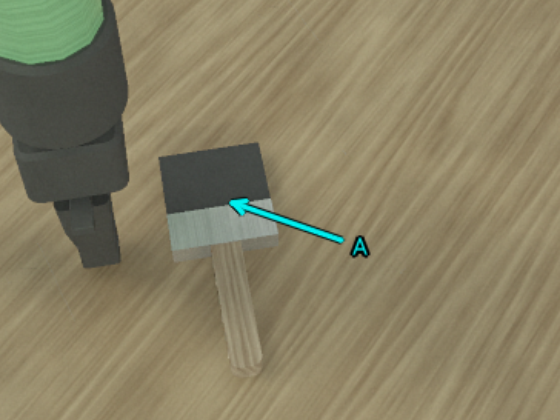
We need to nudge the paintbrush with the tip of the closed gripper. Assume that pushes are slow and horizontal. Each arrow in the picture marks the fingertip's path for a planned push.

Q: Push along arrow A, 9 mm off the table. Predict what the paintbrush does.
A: It slides, and turns counterclockwise by about 15° (seen from above).

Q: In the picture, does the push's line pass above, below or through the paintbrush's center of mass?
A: Above it

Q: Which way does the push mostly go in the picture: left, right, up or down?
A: left
